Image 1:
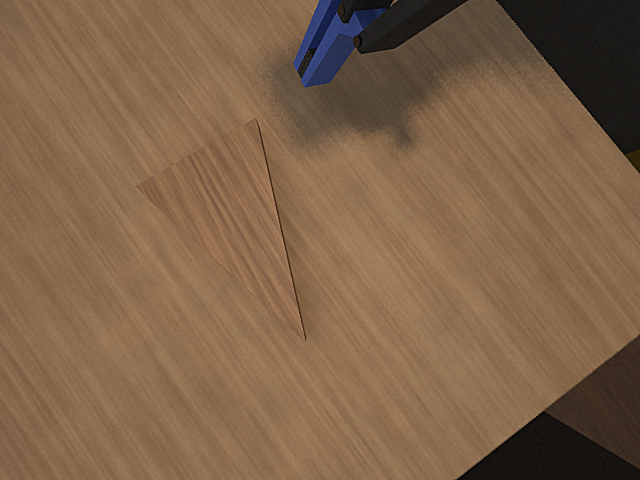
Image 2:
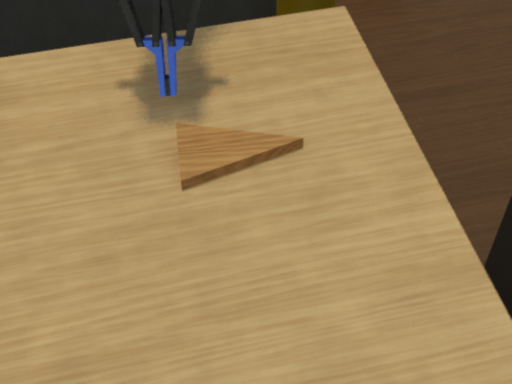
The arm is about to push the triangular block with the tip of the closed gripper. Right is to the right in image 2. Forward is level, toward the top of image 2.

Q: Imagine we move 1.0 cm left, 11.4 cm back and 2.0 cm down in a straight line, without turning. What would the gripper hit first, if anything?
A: The table
